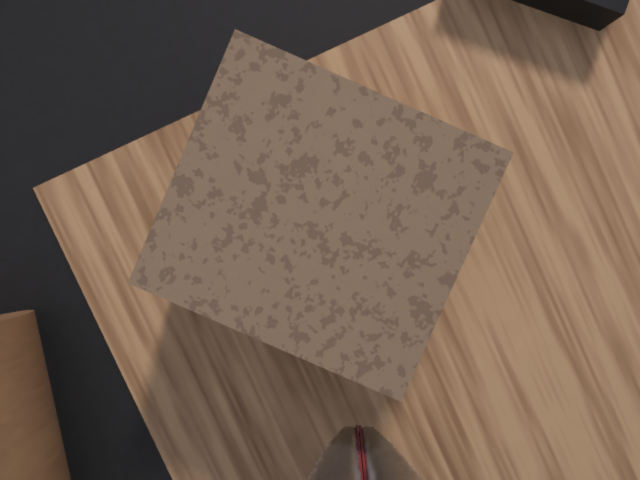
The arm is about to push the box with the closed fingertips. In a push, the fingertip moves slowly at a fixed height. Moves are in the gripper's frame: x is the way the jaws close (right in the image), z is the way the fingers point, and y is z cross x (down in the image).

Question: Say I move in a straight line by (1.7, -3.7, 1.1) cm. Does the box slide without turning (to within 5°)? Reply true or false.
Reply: false
